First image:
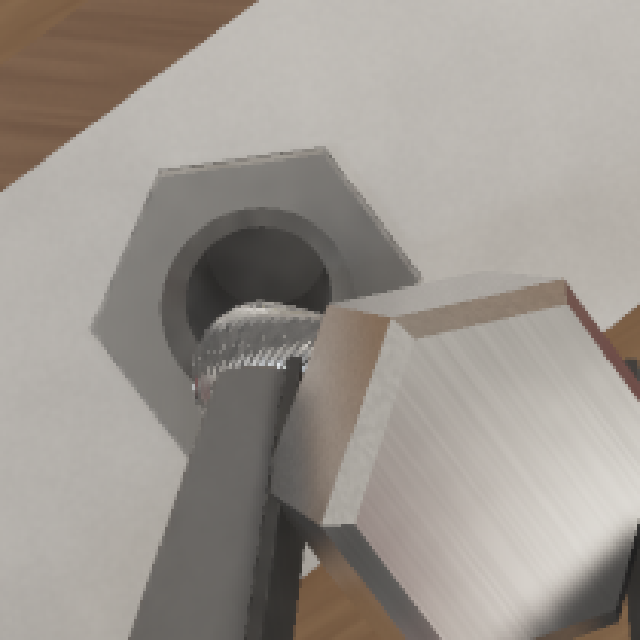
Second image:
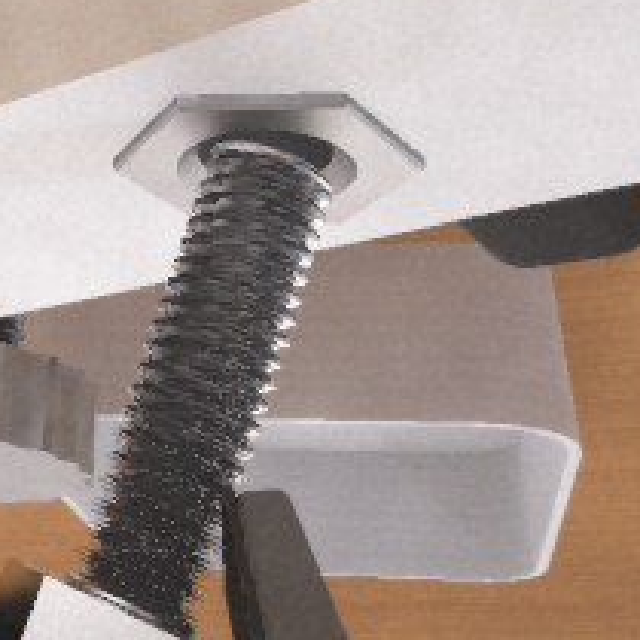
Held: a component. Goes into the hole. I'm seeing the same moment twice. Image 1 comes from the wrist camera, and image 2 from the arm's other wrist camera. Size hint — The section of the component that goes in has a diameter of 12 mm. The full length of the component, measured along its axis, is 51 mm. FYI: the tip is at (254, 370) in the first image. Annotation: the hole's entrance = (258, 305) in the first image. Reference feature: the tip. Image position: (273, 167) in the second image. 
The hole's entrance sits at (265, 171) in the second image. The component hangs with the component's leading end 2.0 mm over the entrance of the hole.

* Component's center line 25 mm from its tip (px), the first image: (351, 409)
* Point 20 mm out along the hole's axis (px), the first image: (247, 369)
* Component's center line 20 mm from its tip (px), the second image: (204, 377)
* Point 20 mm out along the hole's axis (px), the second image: (273, 381)
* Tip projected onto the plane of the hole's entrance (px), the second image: (272, 147)
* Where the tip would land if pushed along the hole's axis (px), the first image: (255, 363)
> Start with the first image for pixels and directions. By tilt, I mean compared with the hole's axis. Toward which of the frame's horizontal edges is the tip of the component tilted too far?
Toward the bottom edge
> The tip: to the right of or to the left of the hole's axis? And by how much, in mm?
Left, 0.2 mm
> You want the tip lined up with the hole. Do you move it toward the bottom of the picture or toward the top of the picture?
Up
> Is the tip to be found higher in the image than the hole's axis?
No
